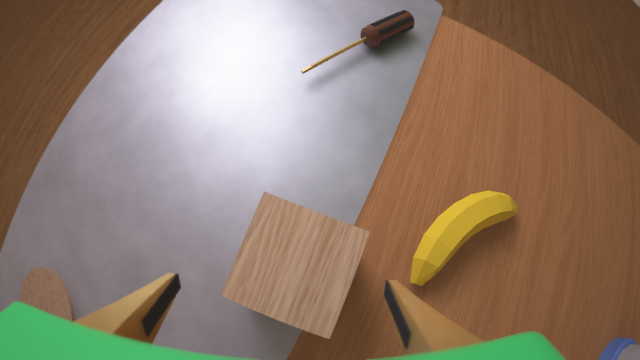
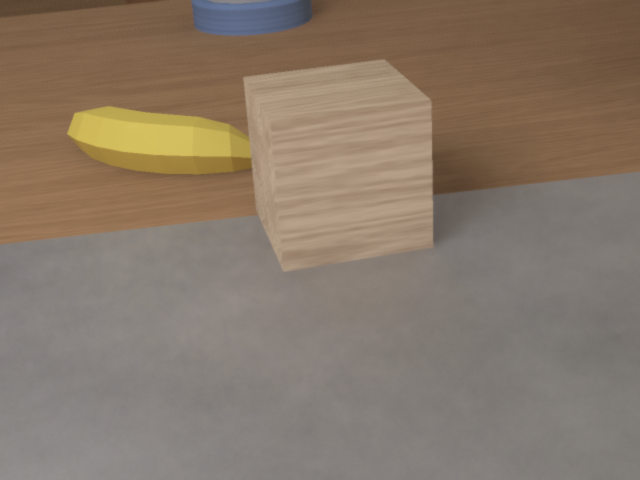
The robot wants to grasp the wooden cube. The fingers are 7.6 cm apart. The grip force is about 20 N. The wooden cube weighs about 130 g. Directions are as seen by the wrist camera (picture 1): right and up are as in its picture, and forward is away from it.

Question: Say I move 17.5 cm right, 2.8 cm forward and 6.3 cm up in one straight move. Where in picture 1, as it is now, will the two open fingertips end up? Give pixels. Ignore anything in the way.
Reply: (546, 134) and (613, 145)

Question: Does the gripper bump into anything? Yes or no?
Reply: No

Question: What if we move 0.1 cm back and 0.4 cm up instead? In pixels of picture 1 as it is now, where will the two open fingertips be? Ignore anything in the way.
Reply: (177, 272) and (385, 278)

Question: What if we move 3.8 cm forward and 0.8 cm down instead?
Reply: (214, 271) and (367, 275)

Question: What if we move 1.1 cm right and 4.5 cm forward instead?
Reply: (238, 254) and (387, 255)

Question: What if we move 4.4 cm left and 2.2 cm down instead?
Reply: (104, 314) and (267, 340)
